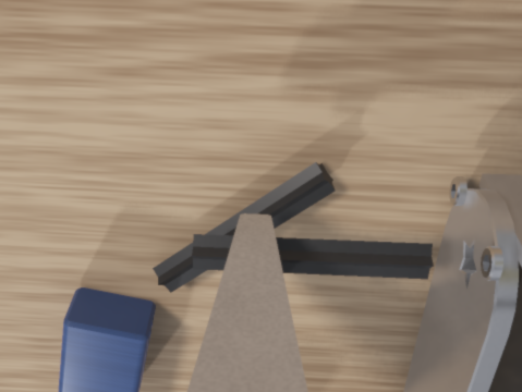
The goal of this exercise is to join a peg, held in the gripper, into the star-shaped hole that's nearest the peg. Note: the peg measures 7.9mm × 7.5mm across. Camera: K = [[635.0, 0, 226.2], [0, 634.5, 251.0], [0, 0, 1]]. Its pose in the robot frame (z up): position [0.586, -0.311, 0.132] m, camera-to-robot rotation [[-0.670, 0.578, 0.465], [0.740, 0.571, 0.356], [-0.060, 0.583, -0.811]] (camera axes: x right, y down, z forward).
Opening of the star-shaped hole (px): [467, 262]
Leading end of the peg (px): [428, 259]
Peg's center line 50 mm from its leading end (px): [193, 250]
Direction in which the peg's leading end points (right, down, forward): [1.00, 0.04, -0.05]
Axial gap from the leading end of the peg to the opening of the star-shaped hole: 8.1 mm
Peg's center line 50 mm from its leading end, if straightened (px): [193, 249]
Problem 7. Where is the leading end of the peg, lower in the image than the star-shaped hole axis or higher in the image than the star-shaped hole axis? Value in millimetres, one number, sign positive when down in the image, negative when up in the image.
-0.2
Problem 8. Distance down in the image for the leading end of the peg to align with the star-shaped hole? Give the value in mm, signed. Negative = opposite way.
0.2
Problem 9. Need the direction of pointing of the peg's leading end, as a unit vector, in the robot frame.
[-0.67, 0.74, 0.00]
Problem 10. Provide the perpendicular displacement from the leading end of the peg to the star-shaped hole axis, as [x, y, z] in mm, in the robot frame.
[0.0, 0.0, 0.3]
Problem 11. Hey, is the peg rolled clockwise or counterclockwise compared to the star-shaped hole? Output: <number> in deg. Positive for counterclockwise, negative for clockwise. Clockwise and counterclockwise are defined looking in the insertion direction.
0
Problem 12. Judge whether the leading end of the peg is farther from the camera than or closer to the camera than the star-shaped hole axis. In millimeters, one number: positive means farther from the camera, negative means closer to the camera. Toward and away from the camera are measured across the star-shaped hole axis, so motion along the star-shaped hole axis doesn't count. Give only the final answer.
0.3
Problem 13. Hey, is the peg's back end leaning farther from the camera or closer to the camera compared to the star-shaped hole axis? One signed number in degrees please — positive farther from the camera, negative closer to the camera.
0
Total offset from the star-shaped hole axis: 0.3 mm
